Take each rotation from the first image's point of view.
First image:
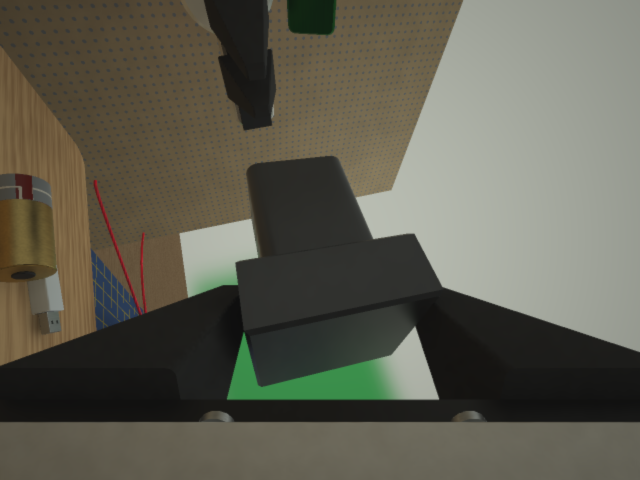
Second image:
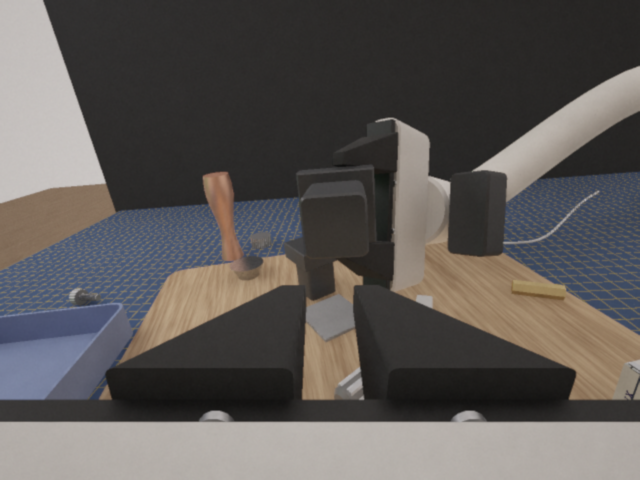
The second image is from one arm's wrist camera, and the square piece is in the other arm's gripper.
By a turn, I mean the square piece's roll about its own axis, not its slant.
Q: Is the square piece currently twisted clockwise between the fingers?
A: Yes
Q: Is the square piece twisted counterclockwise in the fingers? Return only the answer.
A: No
